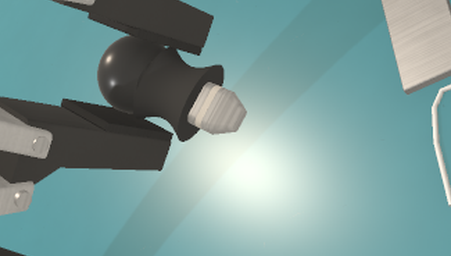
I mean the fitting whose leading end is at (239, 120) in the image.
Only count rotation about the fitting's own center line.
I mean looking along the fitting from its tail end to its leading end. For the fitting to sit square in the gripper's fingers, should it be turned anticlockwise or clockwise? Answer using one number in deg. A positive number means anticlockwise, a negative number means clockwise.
-14
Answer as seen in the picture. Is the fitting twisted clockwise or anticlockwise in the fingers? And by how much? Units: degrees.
14 degrees clockwise
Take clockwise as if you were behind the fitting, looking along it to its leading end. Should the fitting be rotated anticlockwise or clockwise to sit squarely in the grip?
Clockwise
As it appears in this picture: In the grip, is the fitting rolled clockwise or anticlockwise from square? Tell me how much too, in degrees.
14 degrees clockwise
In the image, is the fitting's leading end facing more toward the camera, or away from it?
Toward
